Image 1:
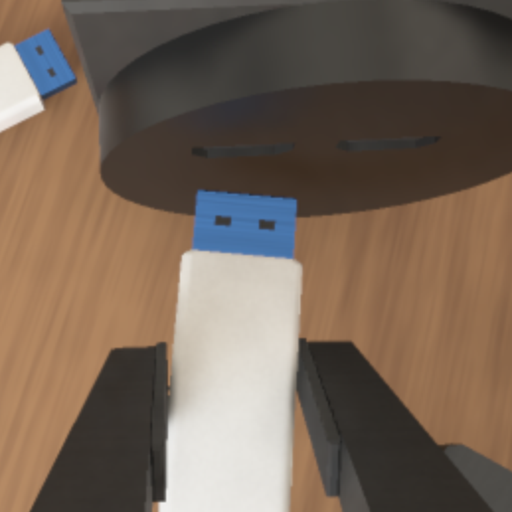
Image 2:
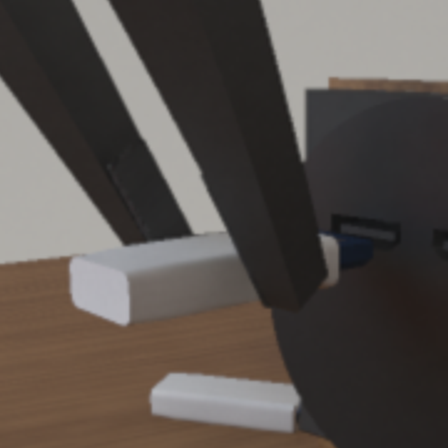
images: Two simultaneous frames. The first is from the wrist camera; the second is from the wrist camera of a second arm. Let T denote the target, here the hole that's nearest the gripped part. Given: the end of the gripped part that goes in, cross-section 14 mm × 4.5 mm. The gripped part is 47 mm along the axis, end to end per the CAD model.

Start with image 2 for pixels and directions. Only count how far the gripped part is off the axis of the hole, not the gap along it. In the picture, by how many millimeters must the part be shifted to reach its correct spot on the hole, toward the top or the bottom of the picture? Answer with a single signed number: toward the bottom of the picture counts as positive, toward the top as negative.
-1.7 mm
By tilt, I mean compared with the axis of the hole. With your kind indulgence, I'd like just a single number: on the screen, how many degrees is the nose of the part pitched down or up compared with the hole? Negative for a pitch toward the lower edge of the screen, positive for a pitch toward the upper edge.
-2°
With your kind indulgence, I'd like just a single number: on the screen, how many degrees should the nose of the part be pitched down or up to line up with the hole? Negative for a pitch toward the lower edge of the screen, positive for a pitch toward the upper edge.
+2°
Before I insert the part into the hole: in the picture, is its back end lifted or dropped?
Lifted
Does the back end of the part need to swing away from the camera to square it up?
No
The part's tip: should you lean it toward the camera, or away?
away
